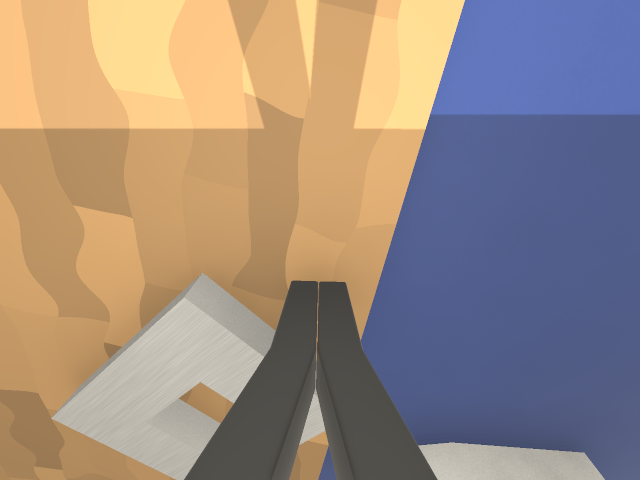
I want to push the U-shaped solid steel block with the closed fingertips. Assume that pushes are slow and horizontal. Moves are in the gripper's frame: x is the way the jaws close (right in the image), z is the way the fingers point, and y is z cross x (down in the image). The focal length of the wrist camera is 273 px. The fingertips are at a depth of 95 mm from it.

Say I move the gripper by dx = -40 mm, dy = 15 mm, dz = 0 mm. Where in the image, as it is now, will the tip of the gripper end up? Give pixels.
[209, 330]

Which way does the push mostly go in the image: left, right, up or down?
left

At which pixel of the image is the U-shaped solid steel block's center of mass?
[195, 395]

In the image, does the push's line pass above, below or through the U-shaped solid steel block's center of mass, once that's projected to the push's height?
Above it

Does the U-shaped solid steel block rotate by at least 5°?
Yes.
